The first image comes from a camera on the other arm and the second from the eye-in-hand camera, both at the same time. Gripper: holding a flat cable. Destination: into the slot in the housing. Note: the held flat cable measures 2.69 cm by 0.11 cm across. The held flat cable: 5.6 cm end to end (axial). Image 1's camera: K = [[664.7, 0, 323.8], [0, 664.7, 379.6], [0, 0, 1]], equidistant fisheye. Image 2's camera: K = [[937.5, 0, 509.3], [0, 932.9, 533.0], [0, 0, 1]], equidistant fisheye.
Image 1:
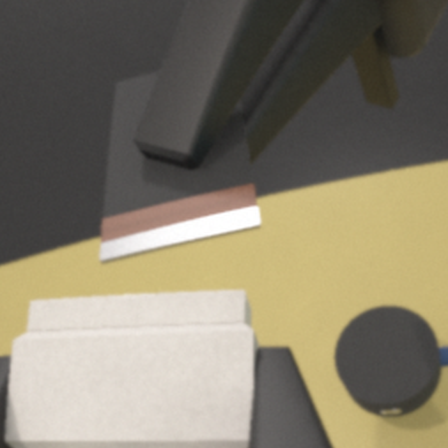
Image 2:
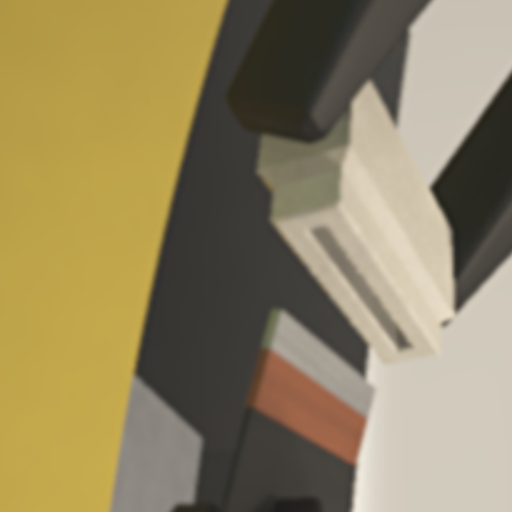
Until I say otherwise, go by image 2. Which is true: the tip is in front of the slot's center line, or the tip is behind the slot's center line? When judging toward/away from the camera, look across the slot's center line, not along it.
in front
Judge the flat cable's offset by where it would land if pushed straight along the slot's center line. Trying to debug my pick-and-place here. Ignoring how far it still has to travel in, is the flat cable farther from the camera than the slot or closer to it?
Closer
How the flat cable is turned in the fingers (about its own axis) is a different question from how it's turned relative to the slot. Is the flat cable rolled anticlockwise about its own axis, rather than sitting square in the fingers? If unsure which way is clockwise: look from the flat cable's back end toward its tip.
yes
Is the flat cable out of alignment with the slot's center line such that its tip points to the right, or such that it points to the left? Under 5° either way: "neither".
right
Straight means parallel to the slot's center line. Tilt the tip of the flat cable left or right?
Left
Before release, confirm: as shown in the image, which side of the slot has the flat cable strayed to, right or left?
Left
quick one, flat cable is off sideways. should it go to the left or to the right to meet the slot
to the right
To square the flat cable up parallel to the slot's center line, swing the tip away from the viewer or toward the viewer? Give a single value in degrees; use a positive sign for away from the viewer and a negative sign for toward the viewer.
+17
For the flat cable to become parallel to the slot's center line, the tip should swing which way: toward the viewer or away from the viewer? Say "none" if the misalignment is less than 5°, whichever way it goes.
away
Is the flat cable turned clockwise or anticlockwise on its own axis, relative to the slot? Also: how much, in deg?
clockwise, 3°
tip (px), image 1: [178, 243]
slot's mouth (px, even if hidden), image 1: [140, 303]
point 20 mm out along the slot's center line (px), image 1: [149, 189]
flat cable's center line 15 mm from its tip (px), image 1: [176, 184]
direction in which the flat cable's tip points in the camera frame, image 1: [0.17, 0.83, -0.53]
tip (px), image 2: [330, 353]
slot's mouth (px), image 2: [365, 295]
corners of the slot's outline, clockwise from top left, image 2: [307, 231], [325, 226], [413, 348], [397, 352]
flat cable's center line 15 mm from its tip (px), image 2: [296, 483]
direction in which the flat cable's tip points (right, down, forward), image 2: [0.22, -0.97, 0.10]
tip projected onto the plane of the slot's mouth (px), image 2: [332, 275]
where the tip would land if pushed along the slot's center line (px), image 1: [175, 305]
